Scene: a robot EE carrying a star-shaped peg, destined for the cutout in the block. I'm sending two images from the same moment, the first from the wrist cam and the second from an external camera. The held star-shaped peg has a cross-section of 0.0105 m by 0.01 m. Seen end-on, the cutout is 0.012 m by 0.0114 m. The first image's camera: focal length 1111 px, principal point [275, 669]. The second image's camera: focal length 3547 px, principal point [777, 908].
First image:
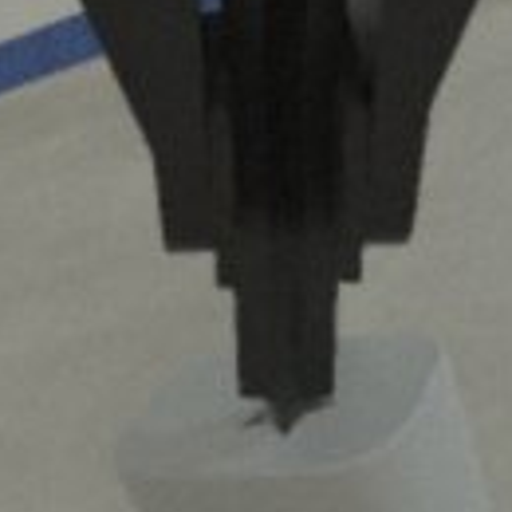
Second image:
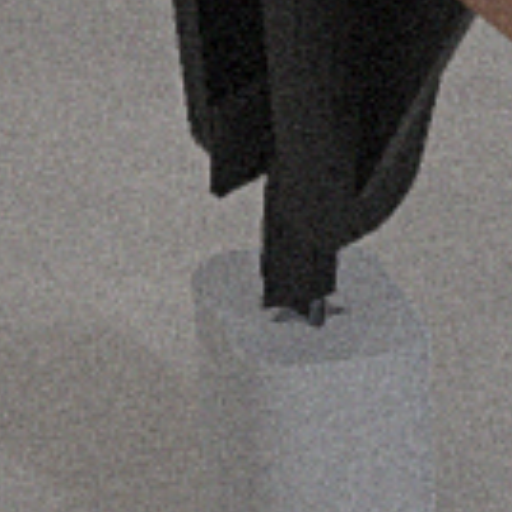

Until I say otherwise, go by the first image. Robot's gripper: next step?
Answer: Tilt the star-shaped peg's top 17° left and 12° away from the camera, pivoting on its bottom. Roll it 6° clockwise, as seen from its top. Shift the star-shaped peg 2.9 mm away from the camera. Then push it straight in.
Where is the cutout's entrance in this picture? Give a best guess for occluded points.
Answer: [289, 405]
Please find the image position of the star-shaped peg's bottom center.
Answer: [285, 389]
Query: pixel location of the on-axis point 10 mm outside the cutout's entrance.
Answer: [259, 328]
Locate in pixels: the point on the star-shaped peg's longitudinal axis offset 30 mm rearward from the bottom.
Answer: [284, 114]
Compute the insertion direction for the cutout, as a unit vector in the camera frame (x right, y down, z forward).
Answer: [0.34, 0.69, 0.64]
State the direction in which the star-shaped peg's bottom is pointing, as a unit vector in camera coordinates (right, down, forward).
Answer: [0.01, 0.62, 0.78]
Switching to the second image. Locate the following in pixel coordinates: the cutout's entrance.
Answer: [307, 310]
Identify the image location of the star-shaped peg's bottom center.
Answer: [293, 294]
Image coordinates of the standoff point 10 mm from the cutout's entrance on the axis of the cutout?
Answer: [304, 242]
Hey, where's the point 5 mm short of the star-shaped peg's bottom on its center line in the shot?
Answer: [295, 267]
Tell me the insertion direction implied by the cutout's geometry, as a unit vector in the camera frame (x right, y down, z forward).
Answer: [-0.03, 0.82, 0.57]
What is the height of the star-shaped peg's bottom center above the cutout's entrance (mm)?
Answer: 3.6 mm
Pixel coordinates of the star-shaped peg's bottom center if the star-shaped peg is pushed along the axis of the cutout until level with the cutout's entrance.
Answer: [295, 318]
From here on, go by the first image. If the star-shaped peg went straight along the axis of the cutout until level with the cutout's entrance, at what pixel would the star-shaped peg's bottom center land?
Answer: [296, 416]
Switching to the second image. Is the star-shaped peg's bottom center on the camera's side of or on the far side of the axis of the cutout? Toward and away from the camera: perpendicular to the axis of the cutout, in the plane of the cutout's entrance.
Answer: camera's side
